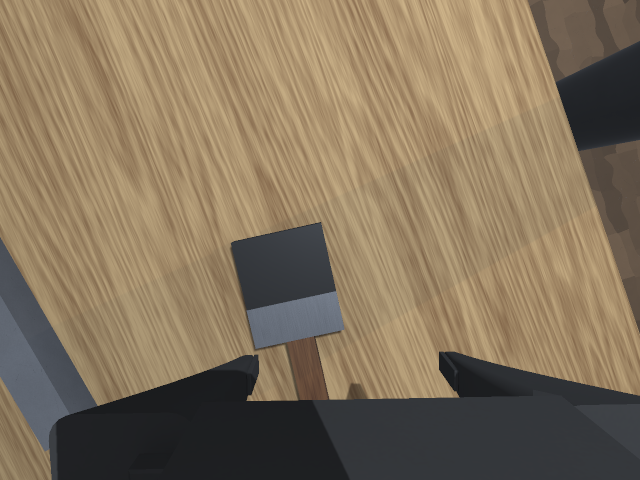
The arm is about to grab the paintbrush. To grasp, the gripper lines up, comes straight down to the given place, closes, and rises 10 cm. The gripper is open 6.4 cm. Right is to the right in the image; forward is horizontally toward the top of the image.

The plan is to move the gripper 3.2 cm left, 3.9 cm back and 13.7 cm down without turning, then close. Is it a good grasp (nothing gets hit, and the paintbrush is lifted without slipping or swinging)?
Yes

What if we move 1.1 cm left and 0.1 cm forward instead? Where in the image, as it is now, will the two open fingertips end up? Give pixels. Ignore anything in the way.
(227, 360) and (406, 357)

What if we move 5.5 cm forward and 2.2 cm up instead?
(246, 210) and (463, 206)
